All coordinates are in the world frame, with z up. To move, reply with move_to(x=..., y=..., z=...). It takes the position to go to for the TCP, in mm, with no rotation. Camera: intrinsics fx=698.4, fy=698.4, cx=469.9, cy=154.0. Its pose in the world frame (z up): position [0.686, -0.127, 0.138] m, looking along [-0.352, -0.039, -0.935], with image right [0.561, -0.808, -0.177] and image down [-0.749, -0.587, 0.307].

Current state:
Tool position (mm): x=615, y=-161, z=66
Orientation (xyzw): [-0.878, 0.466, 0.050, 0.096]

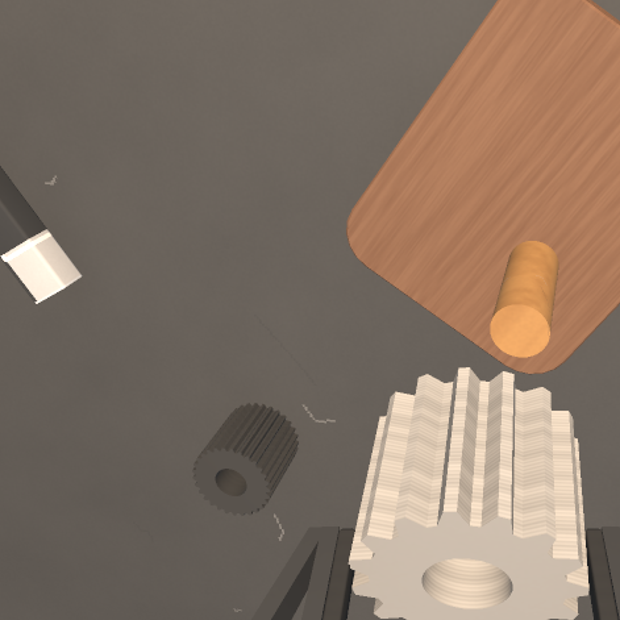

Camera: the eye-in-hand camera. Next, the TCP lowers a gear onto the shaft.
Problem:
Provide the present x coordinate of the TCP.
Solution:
615 mm

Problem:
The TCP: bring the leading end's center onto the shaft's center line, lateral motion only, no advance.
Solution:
move_to(x=620, y=-162, z=66)
